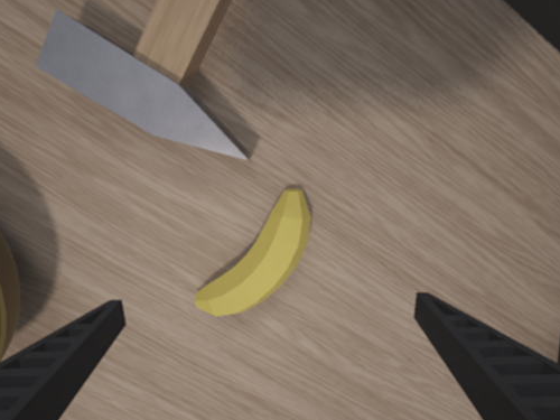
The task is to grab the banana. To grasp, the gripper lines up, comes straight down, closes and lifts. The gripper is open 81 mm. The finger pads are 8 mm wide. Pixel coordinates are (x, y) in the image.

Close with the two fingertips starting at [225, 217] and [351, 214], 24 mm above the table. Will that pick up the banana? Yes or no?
No
